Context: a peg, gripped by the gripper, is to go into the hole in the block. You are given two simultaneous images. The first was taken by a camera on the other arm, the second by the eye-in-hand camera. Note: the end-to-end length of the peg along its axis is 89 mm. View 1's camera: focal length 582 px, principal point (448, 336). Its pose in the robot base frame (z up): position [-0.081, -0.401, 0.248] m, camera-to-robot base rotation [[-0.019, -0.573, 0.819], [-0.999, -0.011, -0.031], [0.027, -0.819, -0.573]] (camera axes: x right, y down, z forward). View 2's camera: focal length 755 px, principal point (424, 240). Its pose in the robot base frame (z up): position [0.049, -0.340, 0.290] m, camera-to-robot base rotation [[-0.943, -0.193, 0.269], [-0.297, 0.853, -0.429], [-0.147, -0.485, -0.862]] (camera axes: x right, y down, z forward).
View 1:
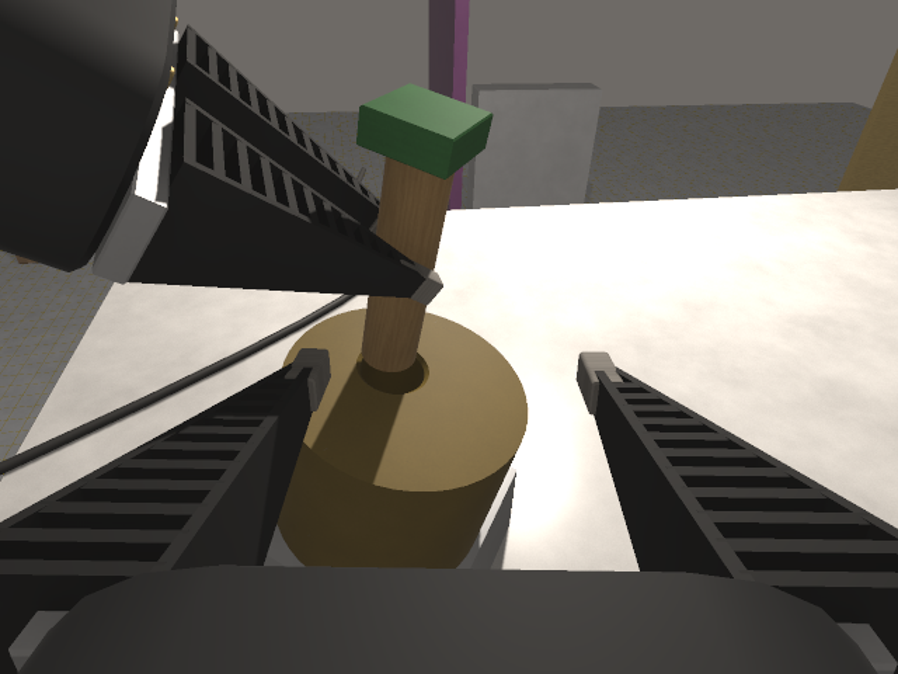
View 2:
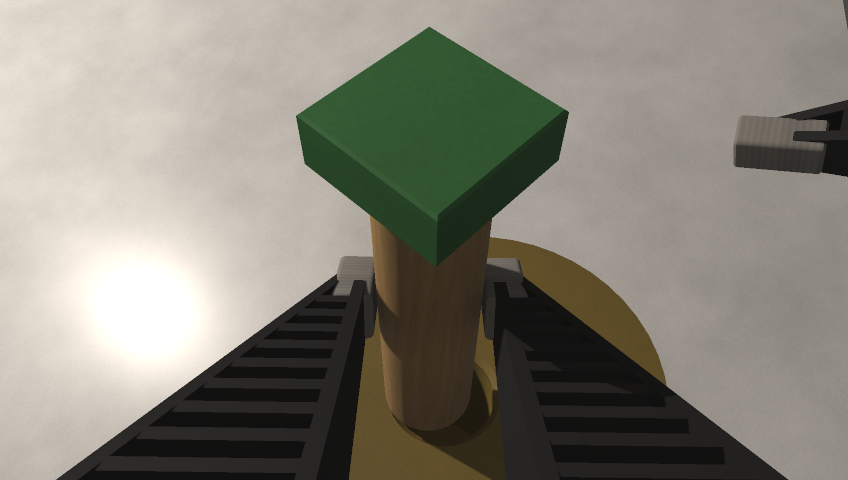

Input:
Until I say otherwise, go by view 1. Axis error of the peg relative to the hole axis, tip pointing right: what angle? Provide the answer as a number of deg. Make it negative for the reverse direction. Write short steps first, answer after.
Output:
Tip at (388, 352)
50 mm back along its center line: (408, 234)
If it were straight, that would be at (414, 234)
The difference has a component of 5.1 px left
At about 3.27 px/mm, that's 5.1 / 3.27 = 1.6 mm
Its tail end leans asin(1.6 / 50) = 2° that way, so its tip points right
Final answer: +2
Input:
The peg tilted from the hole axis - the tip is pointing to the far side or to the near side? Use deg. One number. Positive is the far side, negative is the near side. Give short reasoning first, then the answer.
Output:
If it were straight, the peg would be seen about 48° from end-on
It's seen about 47° from end-on
Its tail end leans 48 - 47 = 1° to the near side, so its tip points to the far side
Final answer: +1
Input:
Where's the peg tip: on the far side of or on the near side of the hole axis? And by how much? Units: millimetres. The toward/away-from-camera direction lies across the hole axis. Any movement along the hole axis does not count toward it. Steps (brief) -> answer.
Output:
View 1: tip at (388, 352), hole at (393, 367)
View 2: tip at (427, 389), hole at (444, 392)
Let g be the gap along the axis, d the offset away from view 1's camera, and s the offset to the right in view 1
s ≈ -2.6 mm
In view 1 it looks 4.9 mm out along the axis: 0.73 g + 0.68 d + 0.01 s = 4.9
In view 2 it looks -3.8 mm across the axis (right is positive): -0.94 d + 0.33 s = -3.8
Solving: g = 3.8 mm, d = 3.1 mm
Final answer: far side, 3.1 mm
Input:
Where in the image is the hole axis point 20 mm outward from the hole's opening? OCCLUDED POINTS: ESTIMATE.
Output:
(402, 325)
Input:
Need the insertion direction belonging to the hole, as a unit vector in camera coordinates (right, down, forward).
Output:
[-0.22, 0.75, 0.63]
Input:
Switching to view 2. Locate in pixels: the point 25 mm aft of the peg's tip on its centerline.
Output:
(428, 337)
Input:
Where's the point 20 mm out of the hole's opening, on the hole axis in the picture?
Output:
(446, 349)
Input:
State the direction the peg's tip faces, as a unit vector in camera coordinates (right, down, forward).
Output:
[0.00, 0.59, 0.81]
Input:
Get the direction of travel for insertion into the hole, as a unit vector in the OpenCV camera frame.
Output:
[0.00, 0.62, 0.78]
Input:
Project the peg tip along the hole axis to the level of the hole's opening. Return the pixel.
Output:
(427, 397)
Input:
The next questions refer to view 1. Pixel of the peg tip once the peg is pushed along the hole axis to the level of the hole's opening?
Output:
(387, 360)
